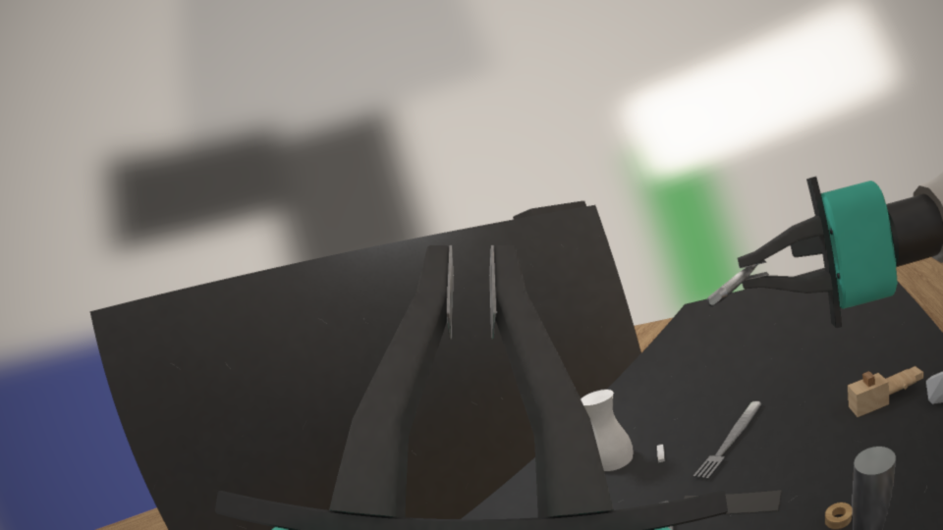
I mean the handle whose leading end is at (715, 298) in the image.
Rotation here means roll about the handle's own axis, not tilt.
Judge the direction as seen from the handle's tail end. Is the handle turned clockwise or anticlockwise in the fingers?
Clockwise
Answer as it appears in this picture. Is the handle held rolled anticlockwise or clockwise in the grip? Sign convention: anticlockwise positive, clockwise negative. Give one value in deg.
28
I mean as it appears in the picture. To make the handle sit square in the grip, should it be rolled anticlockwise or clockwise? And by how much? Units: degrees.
Clockwise, 28°
